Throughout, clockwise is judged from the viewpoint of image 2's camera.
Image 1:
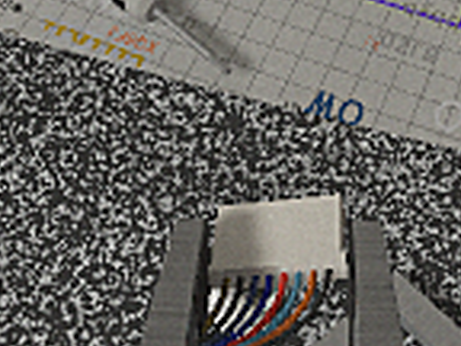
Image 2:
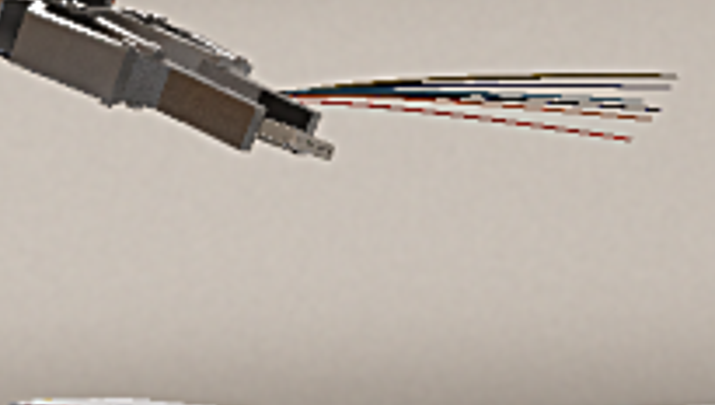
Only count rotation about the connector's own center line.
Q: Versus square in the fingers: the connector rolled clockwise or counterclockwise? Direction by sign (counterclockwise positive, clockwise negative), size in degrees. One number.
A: -9
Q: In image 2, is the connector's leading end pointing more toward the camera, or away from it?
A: toward
